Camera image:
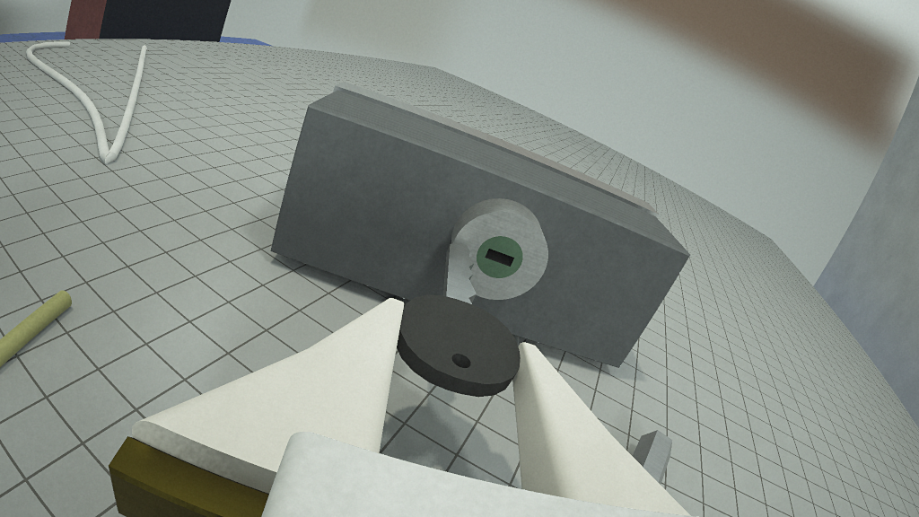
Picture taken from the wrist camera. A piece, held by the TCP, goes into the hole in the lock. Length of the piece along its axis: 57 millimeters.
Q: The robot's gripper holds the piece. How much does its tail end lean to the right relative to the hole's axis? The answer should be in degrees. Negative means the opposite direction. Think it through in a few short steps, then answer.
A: Tip at x=461, y=247
50 mm back along its center line: x=458, y=362
If it were straight, that would be at x=460, y=354
The difference has a component of 3.3 px to the left
At about 5.04 px/mm, that's 3.3 / 5.04 = 0.7 mm
Its tail end leans asin(0.7 / 50) = 1° that way, so its tip points to the right
=> -1
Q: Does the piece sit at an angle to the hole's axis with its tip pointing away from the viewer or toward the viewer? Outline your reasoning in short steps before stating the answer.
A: If it were straight, the piece would be seen about 25° from end-on
It's seen about 27° from end-on
Its tail end leans 27 - 25 = 2° away from the viewer, so its tip points toward the viewer
=> toward
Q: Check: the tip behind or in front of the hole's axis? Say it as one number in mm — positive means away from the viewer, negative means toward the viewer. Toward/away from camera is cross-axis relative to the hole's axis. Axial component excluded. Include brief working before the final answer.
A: Tip at x=461, y=247, hole at x=499, y=257
Gap along the axis ≈ 1.1 mm
Pushed straight in, it lands at x=461, y=246
Its miss has a component of 14.5 px toward the viewer
Scale that way ≈ 3.13 px/mm
Offset = 14.5 / 3.13 = 4.6 mm
=> -4.6
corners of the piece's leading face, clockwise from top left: x=459, y=242, x=466, y=245, x=463, y=252, x=455, y=250
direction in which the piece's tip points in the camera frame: [0.01, -0.47, 0.88]
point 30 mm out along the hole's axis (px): x=508, y=312
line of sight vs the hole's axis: 26 degrees
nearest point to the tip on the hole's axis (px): x=500, y=259
